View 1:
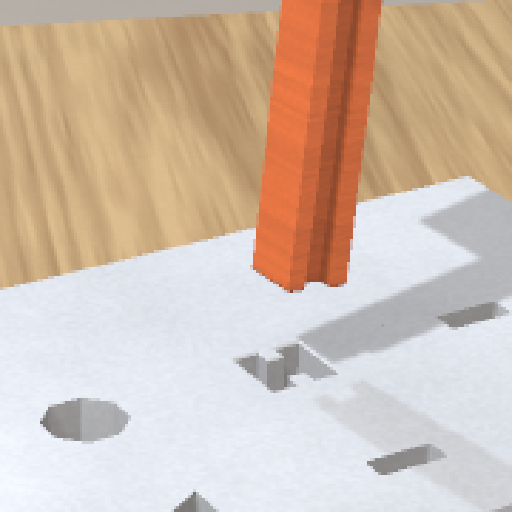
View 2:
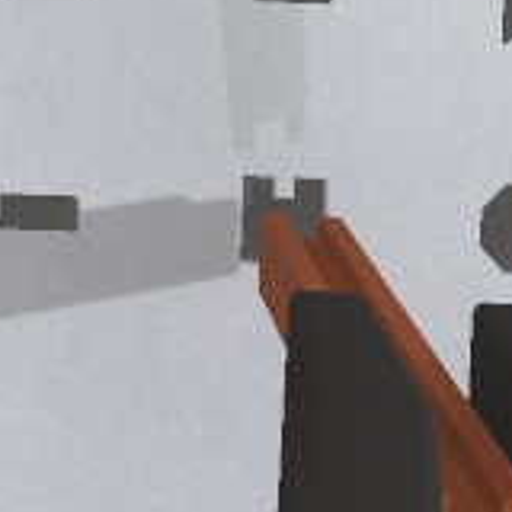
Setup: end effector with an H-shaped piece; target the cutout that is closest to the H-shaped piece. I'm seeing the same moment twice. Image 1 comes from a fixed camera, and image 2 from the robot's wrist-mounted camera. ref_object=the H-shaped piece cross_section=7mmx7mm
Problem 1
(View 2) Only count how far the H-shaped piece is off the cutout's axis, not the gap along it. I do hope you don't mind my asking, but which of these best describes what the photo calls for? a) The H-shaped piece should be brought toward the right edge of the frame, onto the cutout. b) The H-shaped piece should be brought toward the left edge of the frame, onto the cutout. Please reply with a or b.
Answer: a
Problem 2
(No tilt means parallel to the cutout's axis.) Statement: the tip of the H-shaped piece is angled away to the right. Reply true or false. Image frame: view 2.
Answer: true
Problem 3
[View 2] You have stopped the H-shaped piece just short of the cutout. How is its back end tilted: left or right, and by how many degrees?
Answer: Left, 7°
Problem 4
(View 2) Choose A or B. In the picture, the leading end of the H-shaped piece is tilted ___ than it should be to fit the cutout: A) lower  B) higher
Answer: B
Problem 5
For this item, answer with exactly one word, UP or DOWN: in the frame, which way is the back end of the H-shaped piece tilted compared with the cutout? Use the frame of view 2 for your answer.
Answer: DOWN
